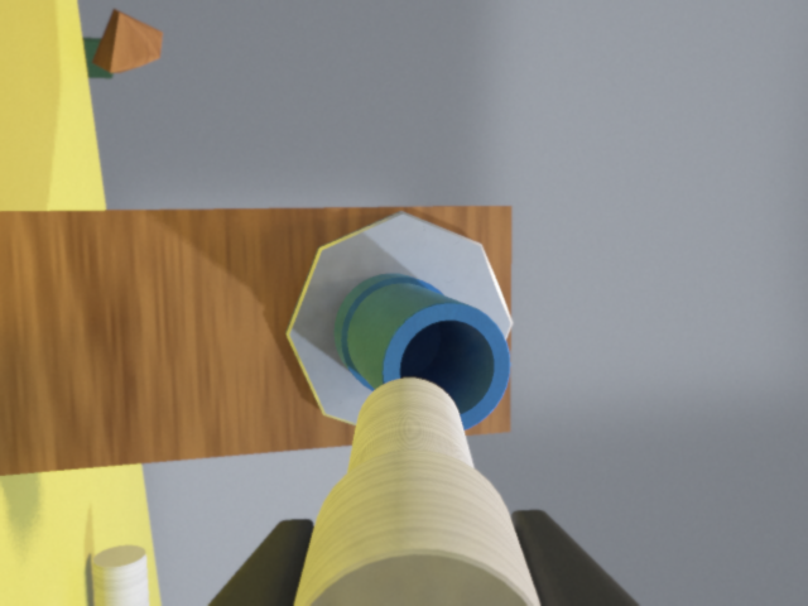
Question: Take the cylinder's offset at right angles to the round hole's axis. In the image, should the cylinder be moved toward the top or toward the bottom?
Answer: Top

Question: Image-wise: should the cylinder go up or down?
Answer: Up

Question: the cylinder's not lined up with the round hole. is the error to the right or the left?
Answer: to the left

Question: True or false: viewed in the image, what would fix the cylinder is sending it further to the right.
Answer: True

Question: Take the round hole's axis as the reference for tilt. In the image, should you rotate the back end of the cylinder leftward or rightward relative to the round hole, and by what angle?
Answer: Rightward, 14°
